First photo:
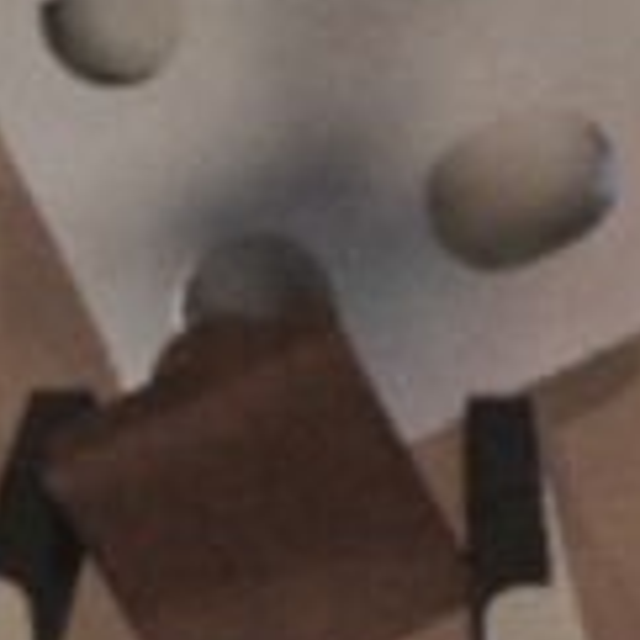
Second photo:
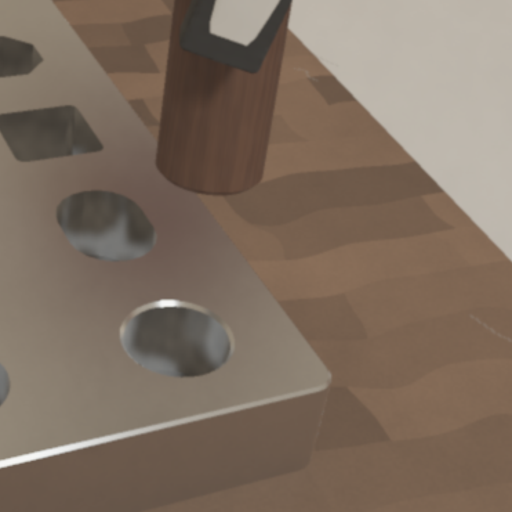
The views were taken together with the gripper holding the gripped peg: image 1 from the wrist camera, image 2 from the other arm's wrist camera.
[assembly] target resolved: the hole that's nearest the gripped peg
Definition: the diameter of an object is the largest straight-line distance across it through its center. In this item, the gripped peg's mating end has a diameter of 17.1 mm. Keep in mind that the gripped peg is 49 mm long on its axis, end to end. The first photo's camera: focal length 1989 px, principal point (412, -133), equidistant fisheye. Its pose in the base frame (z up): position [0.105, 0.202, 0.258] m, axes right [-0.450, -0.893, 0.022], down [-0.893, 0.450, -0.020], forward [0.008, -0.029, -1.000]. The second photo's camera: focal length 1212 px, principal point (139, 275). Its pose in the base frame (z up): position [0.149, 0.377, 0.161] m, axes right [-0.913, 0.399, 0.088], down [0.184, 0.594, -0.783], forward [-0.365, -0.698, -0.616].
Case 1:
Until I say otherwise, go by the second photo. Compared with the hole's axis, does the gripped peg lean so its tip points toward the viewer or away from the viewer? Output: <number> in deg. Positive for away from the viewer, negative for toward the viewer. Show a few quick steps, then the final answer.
Tip at (208, 174)
10 mm back along its center line: (216, 115)
If it were straight, that would be at (216, 119)
The difference has a component of 4.3 px away from the viewer
At about 3.31 px/mm, that's 4.3 / 3.31 = 1.3 mm
Its back end leans asin(1.3 / 10) = 7° that way, so its tip points toward the viewer
Answer: -7

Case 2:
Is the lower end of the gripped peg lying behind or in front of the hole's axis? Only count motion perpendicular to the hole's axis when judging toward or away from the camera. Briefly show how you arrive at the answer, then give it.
The second photo: tip at (208, 174), hole at (177, 337)
The first photo: tip at (229, 391), hole at (258, 312)
Let g be the gap along the axis, d the offset away from the second photo's camera, and s the offset to the right in the second photo
s ≈ 1.2 mm
In the second photo it looks 26.2 mm out along the axis: 0.76 g + 0.65 d = 26.2
In the first photo it looks -0.8 mm across the axis (right is positive): 0.98 d + 0.2 s = -0.8
Solving: g = 35.4 mm, d = -1.1 mm
Answer: in front

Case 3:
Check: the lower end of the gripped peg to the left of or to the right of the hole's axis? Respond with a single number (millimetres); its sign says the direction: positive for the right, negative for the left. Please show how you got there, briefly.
Tip at (208, 174), hole at (177, 337)
Gap along the axis ≈ 35.5 mm
Pushed straight in, it lands at (183, 342)
Its miss has a component of 6.7 px to the right
Scale that way ≈ 5.66 px/mm
Offset = 6.7 / 5.66 = 1.2 mm
Answer: +1.2

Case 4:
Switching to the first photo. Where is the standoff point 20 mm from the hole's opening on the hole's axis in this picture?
(248, 349)

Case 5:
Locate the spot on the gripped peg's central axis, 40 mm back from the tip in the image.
(259, 506)

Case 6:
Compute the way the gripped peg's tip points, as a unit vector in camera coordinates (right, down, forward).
[-0.15, 0.01, 0.99]

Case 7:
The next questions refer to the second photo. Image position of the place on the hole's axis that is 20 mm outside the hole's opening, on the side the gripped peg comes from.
(190, 247)

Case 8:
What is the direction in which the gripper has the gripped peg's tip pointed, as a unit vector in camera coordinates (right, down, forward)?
[-0.10, 0.86, 0.51]

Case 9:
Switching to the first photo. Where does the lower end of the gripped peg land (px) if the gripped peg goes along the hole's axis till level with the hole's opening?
(249, 321)
